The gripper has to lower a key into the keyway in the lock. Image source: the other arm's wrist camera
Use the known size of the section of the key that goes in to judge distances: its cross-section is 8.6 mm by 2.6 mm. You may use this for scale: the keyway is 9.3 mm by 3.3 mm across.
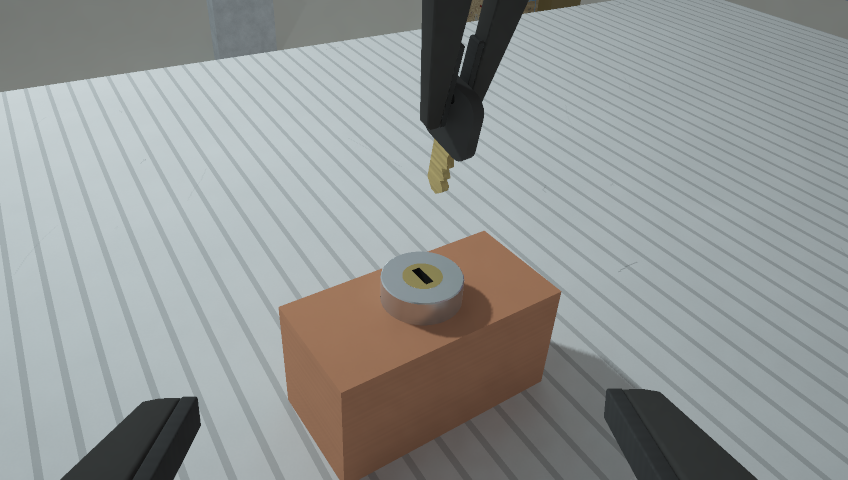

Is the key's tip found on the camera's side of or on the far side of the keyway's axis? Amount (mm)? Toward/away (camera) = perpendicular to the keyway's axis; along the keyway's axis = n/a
2.4 mm to the camera's side
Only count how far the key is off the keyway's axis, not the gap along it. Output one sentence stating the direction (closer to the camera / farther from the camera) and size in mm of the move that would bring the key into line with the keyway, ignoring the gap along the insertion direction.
Move it 2.4 mm farther from the camera.
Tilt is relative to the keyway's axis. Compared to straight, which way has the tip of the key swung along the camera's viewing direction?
Away from the camera
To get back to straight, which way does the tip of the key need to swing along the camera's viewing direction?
Toward the camera
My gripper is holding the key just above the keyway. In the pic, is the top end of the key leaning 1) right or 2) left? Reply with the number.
1
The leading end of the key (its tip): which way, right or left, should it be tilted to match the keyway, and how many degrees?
Right, 5°
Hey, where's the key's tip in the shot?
x=436, y=190
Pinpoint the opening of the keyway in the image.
x=422, y=275
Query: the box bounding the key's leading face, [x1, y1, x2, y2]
[431, 186, 442, 193]
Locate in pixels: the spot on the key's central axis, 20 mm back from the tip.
x=446, y=142
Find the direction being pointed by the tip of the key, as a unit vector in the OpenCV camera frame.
[-0.12, 0.65, 0.75]
